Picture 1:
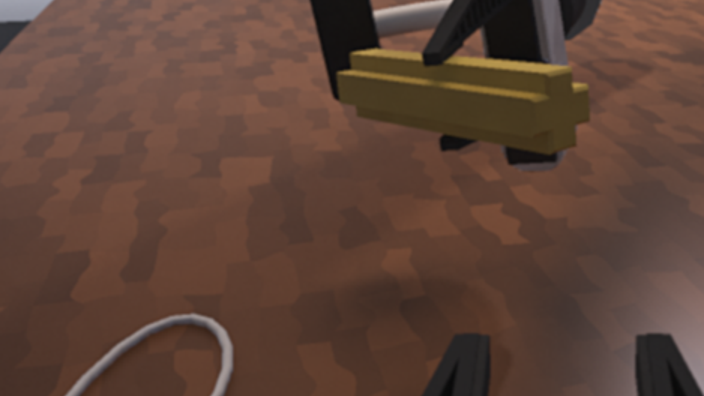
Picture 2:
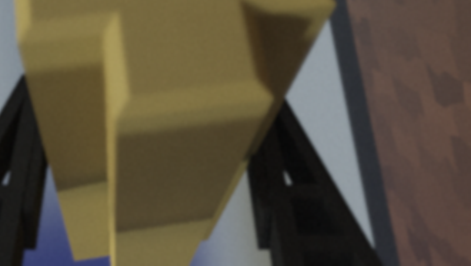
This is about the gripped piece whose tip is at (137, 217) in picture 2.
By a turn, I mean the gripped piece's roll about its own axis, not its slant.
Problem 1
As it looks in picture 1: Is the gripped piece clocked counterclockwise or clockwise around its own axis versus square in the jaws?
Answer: Clockwise
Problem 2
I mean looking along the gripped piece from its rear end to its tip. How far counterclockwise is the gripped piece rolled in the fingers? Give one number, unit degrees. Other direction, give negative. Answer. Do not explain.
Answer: 8
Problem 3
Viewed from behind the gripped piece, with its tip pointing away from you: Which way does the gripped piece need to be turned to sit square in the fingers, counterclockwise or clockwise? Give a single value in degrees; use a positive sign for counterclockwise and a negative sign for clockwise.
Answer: -8
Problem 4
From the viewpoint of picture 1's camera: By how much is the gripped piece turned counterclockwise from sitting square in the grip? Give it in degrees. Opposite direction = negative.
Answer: -8
